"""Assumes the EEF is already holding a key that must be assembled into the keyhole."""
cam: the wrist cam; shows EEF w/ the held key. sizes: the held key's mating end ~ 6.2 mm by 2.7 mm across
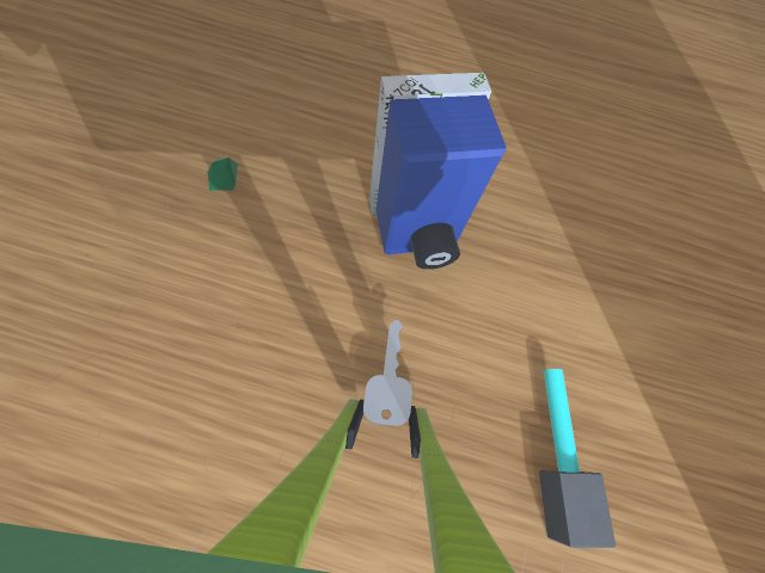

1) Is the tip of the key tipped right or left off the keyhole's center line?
right
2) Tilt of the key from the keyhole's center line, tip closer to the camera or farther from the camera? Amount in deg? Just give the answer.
farther, 4°
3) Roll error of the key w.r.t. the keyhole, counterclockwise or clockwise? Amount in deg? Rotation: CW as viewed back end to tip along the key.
Hard to tell from this view: probably between 12° clockwise and 28° counterclockwise. A closer look or another angle would help.
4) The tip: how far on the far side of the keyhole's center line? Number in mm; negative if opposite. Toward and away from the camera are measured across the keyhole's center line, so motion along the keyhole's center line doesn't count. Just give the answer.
1
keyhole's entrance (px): [438, 259]
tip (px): [396, 321]
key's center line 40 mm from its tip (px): [386, 414]
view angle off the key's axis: 71°
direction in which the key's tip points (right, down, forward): [0.12, -0.91, 0.40]
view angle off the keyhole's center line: 65°
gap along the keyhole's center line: 25 mm
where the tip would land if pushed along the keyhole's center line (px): [387, 271]
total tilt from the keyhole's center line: 17°
